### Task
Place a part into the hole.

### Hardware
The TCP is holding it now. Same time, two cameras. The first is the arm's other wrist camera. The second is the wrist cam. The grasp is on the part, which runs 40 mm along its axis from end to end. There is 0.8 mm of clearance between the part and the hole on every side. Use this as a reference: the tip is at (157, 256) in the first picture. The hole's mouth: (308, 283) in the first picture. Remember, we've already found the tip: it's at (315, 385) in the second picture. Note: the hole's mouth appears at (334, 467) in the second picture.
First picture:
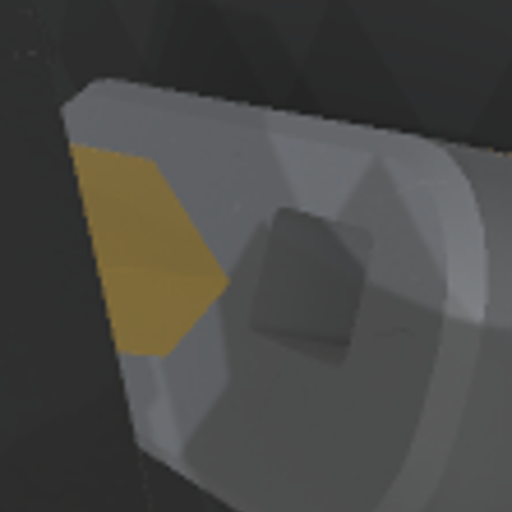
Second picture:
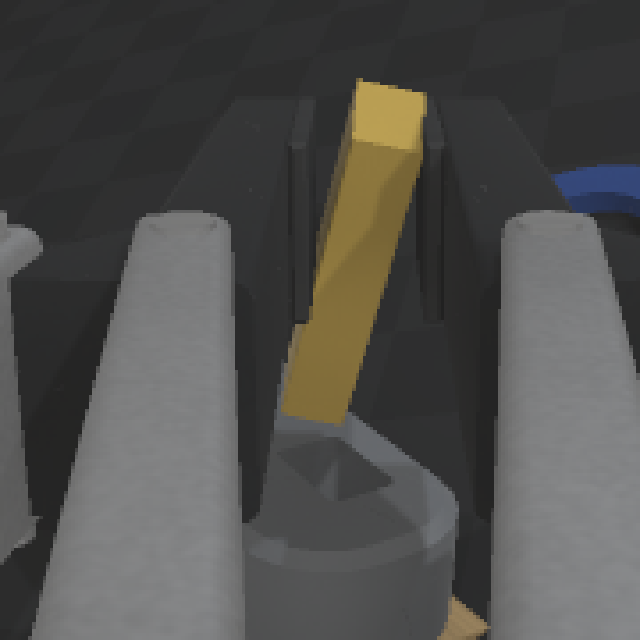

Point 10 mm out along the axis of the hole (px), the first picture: (179, 261)
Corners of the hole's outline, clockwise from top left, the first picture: (276, 204), (376, 232), (342, 371), (246, 329)
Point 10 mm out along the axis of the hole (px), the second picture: (337, 396)
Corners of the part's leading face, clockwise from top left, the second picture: (289, 347), (347, 359), (343, 425), (280, 413)
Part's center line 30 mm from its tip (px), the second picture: (369, 188)
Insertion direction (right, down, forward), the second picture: [-0.04, 0.97, 0.25]
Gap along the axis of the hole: 9 mm
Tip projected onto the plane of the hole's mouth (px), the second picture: (313, 452)
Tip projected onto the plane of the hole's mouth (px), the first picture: (276, 277)

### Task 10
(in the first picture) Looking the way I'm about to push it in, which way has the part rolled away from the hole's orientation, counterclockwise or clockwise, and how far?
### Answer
Clockwise, 34°.

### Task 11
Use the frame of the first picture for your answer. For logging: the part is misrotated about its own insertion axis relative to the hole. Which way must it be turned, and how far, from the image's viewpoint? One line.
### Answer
counterclockwise 34 degrees

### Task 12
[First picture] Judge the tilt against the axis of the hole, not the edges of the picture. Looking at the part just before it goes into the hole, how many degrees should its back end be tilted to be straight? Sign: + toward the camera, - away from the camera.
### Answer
-19°

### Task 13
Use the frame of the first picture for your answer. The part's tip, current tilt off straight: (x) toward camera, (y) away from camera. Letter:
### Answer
y

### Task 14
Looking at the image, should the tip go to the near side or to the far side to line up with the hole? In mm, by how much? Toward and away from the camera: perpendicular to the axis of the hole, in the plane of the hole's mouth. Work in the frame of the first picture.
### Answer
Near side, 4 mm

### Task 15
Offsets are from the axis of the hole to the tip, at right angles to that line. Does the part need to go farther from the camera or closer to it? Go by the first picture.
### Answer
Closer to the camera, by 4 mm.
